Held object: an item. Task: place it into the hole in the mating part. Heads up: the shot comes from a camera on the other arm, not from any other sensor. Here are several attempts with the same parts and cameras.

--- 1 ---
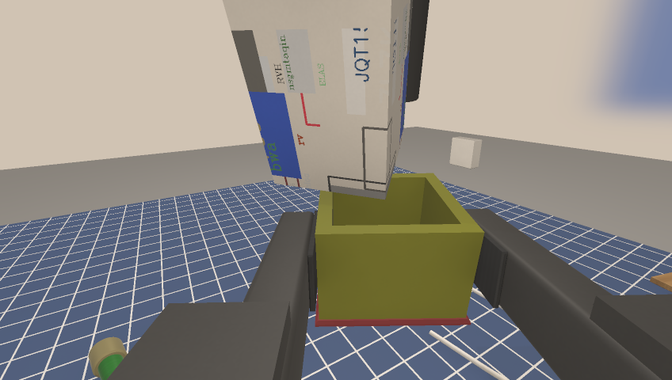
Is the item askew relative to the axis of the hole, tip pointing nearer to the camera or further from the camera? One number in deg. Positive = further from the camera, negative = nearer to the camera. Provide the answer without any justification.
17
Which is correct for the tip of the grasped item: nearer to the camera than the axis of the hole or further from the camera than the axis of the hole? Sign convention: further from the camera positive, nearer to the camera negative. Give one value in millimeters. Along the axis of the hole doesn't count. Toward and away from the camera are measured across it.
8.2
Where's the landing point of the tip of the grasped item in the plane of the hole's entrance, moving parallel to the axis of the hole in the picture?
[343, 188]

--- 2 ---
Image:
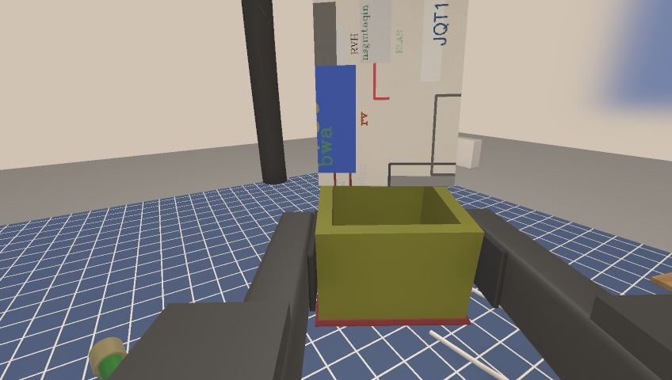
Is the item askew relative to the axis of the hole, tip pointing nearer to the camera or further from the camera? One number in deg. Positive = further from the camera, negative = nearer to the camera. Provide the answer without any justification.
-10
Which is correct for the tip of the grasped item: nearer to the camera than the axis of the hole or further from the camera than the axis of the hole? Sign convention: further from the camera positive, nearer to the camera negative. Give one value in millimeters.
-0.4
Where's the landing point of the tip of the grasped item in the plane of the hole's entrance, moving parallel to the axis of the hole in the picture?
[380, 197]

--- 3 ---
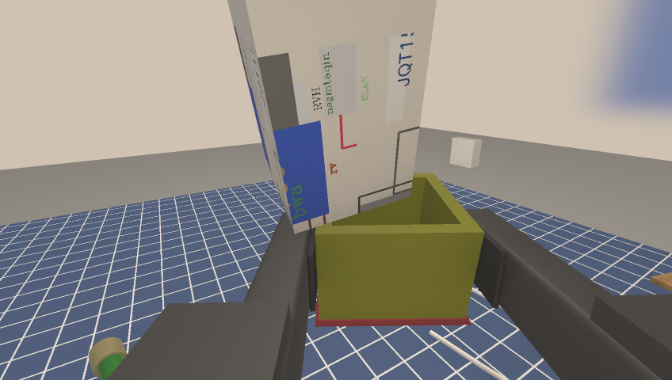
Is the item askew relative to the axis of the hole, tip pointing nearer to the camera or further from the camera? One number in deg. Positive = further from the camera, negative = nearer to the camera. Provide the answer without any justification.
16
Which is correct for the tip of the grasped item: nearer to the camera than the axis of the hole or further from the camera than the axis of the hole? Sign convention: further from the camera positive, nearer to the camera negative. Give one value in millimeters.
-2.3
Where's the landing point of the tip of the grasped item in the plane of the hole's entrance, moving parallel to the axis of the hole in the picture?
[332, 198]

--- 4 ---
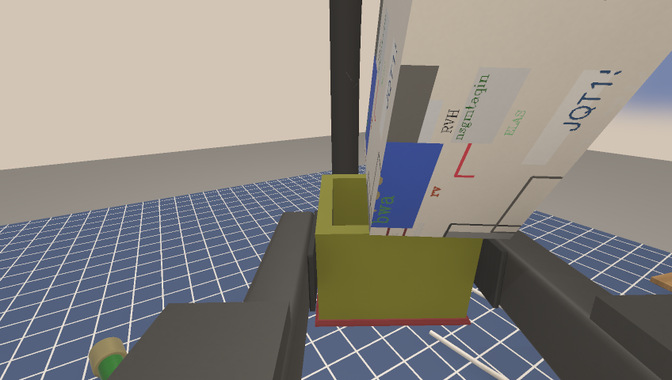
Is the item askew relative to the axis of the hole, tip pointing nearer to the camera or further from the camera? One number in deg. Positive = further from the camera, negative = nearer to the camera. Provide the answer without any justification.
24
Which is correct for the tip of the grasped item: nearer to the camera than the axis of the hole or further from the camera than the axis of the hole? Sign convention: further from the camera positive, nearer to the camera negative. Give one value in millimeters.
-8.4
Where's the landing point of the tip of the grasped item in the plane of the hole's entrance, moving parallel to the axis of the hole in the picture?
[424, 210]

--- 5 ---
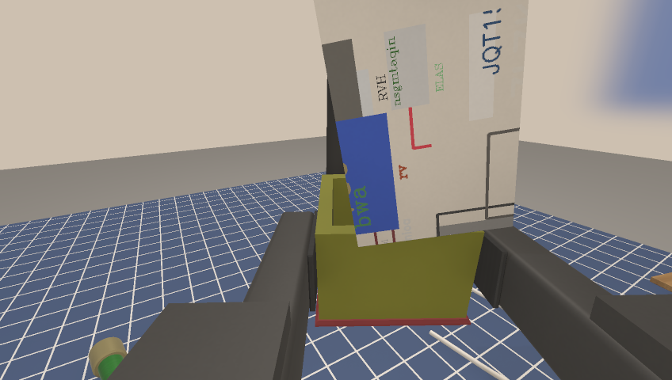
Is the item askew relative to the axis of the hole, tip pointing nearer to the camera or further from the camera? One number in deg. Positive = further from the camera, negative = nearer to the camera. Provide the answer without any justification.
2
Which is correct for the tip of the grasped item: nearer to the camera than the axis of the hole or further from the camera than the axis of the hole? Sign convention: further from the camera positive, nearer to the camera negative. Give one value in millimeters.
-13.4
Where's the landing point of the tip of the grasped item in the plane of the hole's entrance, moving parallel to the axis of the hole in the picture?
[415, 216]

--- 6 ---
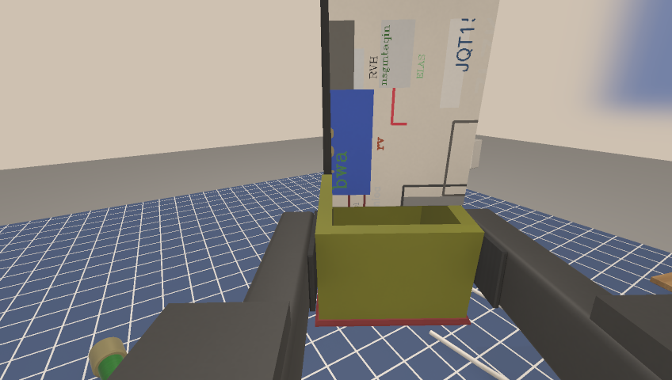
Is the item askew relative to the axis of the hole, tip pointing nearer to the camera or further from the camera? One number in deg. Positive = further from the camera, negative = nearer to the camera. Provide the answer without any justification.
0
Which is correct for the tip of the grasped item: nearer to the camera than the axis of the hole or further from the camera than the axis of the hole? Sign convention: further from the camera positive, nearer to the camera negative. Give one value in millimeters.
0.0
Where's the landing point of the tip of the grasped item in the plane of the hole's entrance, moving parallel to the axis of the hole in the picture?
[386, 197]

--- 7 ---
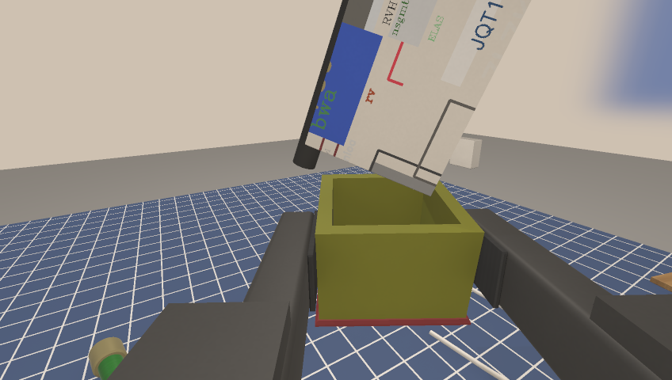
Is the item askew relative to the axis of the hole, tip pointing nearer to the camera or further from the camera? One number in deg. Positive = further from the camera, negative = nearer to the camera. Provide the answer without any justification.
-3
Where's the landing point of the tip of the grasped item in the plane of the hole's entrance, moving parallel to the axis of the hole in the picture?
[373, 197]

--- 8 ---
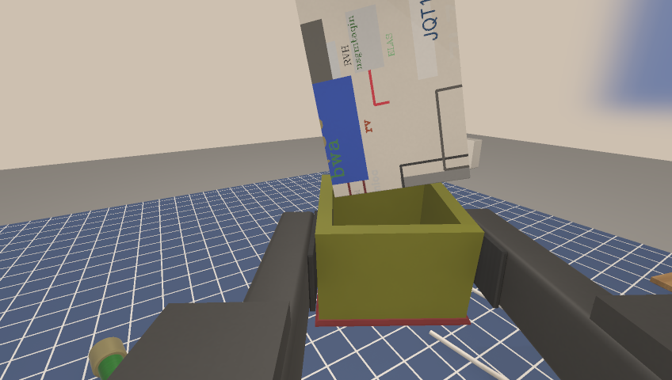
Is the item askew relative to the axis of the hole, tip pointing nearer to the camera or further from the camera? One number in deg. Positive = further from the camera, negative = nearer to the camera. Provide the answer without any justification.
-8
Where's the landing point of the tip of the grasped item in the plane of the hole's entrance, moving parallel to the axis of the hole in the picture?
[395, 197]
